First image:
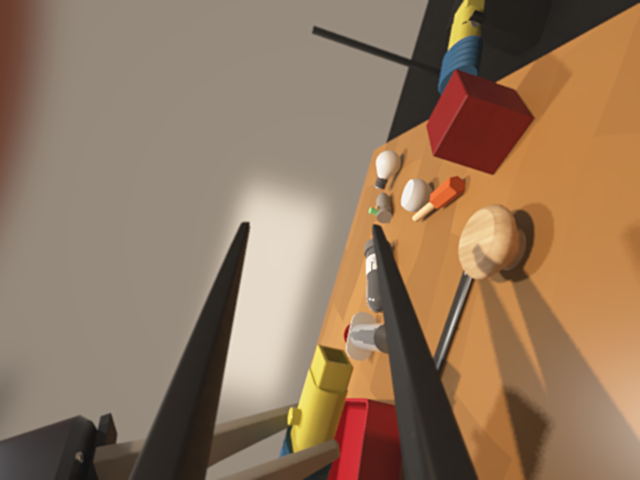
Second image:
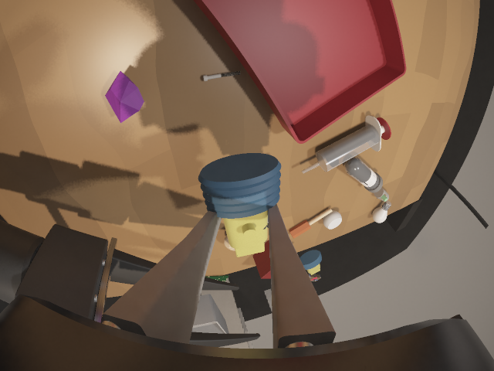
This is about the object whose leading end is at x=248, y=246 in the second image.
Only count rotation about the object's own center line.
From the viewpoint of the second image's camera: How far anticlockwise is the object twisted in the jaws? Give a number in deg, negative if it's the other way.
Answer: +13.3
